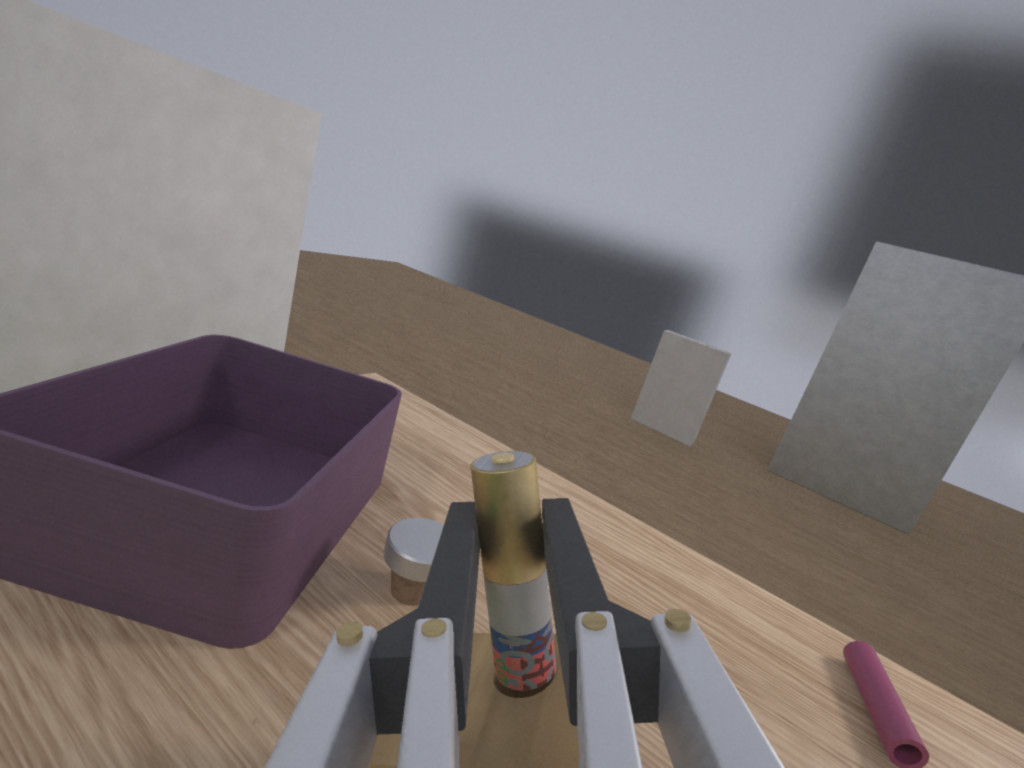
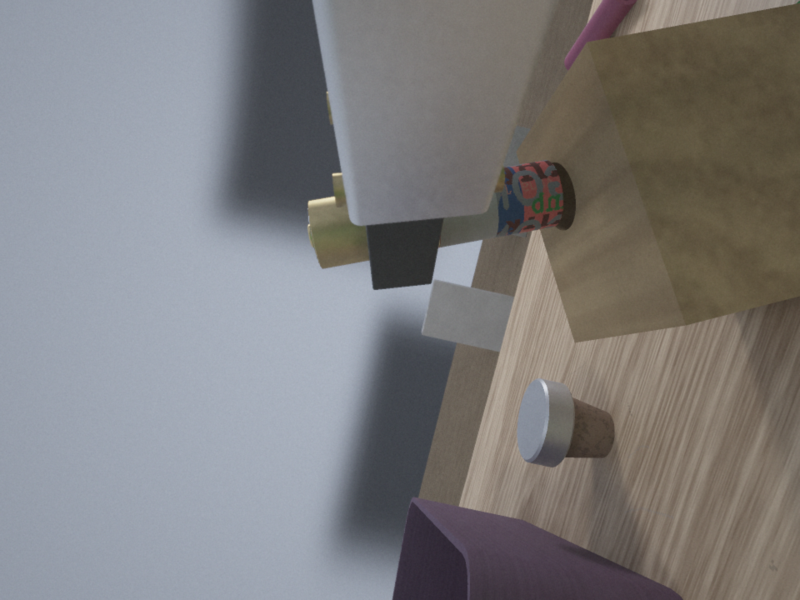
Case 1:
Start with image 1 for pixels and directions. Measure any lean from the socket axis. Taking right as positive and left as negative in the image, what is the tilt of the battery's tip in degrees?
-4°
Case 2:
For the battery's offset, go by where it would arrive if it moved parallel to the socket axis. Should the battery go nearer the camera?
No
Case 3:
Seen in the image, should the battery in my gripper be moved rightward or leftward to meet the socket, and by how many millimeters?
Leftward, 0.7 mm
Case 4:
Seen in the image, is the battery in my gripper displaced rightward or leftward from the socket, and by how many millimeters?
Rightward, 0.7 mm
